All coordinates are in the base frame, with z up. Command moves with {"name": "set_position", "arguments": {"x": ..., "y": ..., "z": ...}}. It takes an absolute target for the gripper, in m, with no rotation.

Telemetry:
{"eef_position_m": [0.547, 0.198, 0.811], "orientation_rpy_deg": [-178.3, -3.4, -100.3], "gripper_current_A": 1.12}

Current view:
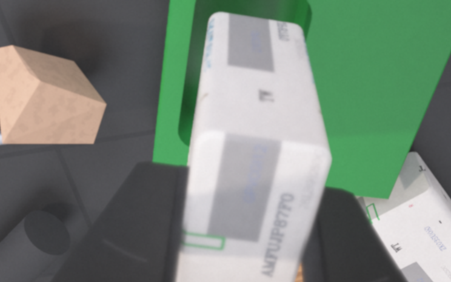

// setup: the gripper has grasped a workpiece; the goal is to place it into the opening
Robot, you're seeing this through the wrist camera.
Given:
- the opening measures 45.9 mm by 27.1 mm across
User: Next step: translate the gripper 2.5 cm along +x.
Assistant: {"name": "set_position", "arguments": {"x": 0.572, "y": 0.198, "z": 0.811}}
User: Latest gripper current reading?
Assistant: 1.12 A
